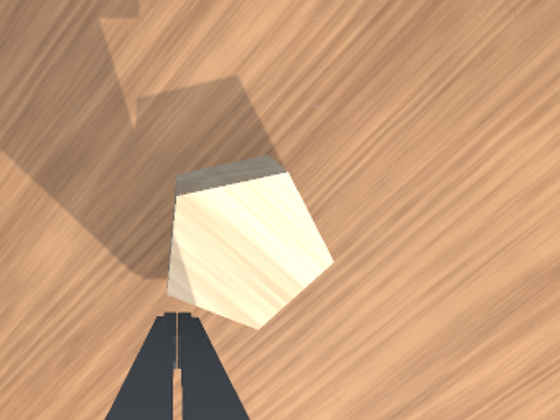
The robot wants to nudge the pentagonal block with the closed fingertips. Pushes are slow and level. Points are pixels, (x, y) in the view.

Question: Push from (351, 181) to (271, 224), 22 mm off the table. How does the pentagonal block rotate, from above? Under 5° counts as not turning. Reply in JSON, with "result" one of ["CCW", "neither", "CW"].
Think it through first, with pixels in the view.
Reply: In the view, it goes mostly left.
The center of mass is at (238, 237). Projected to the push's height, it's at (239, 241).
The push's line passes through the center of mass.
Pushing left, through the center of mass, slides it with almost no turn.
Answer: {"result": "neither"}
